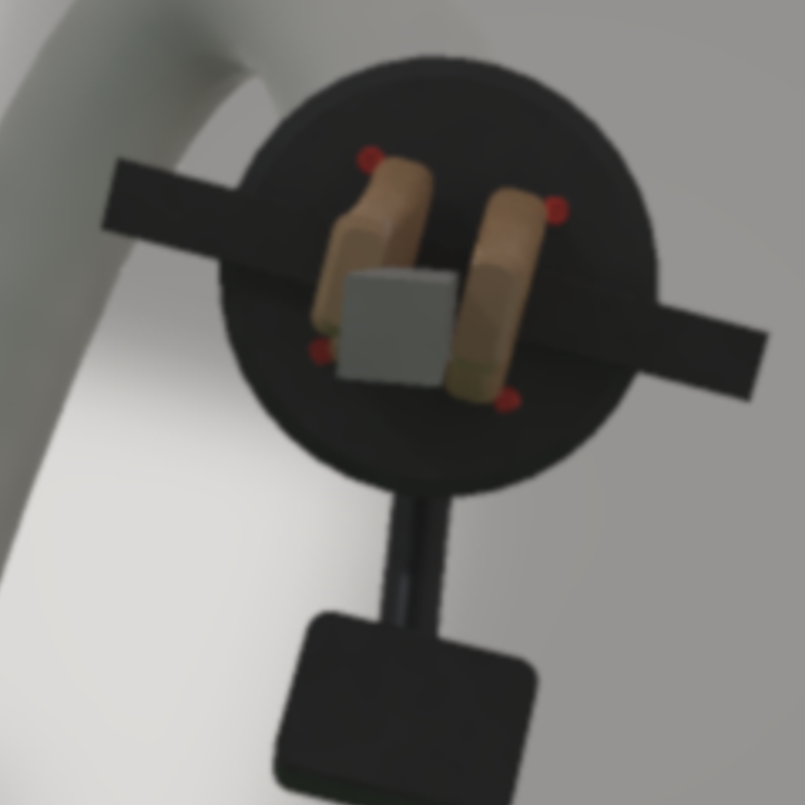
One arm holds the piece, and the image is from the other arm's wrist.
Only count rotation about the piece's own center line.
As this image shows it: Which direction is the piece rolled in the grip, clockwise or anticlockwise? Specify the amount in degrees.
Anticlockwise, 10°
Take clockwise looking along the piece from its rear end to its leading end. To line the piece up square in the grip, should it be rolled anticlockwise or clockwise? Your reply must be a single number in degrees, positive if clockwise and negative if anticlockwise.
-10
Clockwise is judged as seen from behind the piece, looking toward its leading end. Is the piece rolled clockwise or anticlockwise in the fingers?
Clockwise
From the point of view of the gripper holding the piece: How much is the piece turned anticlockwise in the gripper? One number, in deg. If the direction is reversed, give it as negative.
-10
